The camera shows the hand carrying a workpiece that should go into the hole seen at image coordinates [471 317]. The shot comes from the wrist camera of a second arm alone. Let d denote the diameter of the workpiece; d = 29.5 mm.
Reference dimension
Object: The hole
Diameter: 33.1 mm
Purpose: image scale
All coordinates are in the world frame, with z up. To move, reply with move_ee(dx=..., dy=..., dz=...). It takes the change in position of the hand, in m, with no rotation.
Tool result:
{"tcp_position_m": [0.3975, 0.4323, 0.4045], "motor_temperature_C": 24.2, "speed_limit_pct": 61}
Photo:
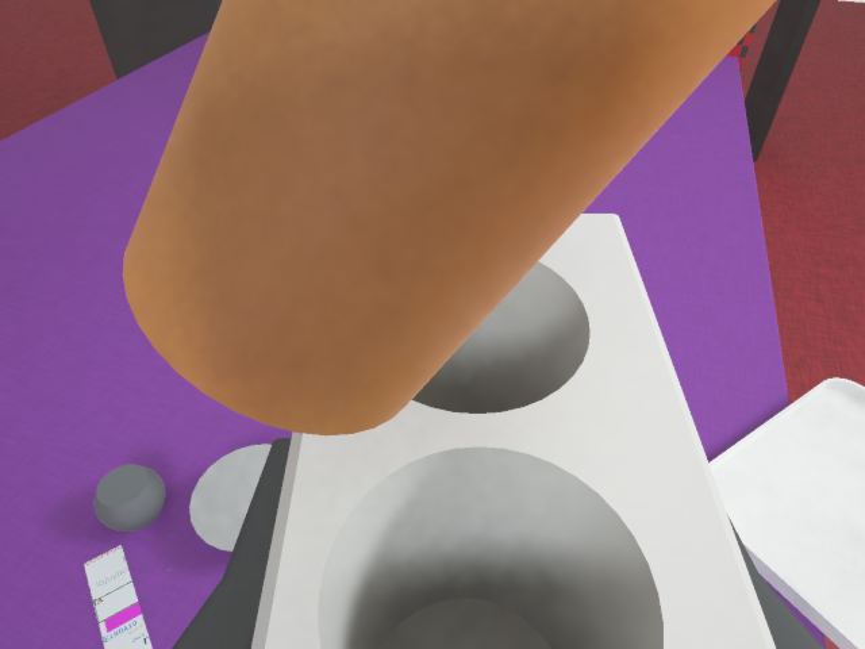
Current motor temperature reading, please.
24.2 C
